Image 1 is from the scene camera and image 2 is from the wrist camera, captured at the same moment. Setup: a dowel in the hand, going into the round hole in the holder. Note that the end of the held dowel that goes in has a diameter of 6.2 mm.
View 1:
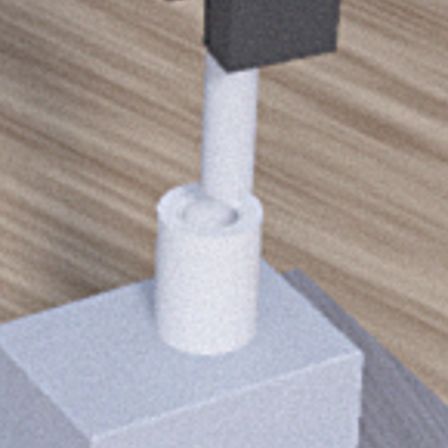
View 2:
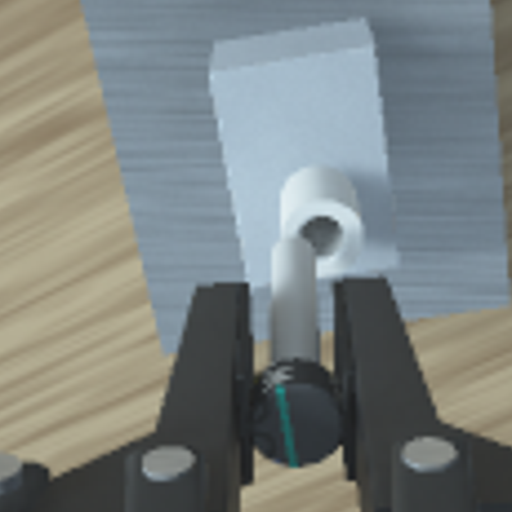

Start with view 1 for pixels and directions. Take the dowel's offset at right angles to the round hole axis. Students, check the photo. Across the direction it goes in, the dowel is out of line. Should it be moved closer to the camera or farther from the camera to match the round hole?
Farther
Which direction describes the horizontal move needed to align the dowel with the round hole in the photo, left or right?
Left
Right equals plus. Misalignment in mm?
2 mm
